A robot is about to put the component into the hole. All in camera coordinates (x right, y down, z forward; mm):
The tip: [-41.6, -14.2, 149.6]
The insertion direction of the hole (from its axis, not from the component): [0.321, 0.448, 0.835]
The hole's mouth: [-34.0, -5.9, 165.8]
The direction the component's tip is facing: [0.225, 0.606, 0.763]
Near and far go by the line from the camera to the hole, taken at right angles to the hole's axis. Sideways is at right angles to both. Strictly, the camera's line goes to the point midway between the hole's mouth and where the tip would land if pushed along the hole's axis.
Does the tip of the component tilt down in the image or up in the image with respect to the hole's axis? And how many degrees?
down, 11°
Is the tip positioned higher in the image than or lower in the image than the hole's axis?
lower
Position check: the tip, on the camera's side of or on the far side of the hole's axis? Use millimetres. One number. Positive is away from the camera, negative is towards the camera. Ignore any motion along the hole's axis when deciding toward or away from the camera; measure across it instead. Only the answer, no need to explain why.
0.7
